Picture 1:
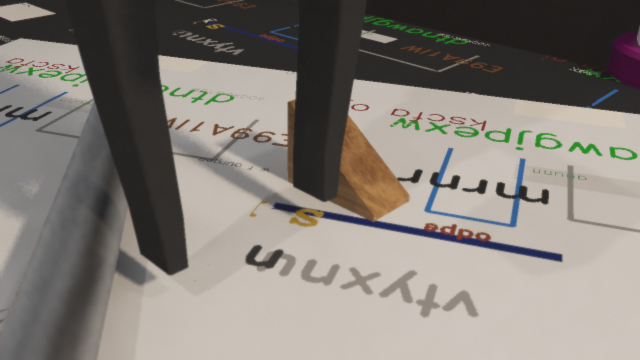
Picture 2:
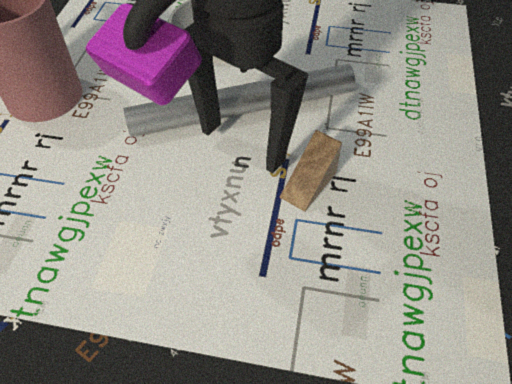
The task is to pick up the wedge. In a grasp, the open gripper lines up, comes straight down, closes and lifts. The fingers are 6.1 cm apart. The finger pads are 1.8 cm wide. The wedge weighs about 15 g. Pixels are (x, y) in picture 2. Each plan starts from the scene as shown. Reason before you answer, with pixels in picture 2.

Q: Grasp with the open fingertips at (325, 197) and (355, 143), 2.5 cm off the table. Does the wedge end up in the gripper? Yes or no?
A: Way in: clear.
The fingers overlap it by 1.2 cm from their tips.
They only catch its edge, so the first finger pushes it aside.
Answer: No

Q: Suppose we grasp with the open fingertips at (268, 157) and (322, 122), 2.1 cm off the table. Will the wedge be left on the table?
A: Way in: clear.
Between the pads: nothing. They close 0.4 cm to the side of it.
Answer: Yes.

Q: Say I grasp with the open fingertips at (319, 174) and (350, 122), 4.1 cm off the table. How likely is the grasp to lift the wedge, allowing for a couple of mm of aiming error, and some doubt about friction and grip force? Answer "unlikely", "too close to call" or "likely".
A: Way in: clear.
Between the pads: nothing. They close 0.3 cm short of it.
Answer: unlikely
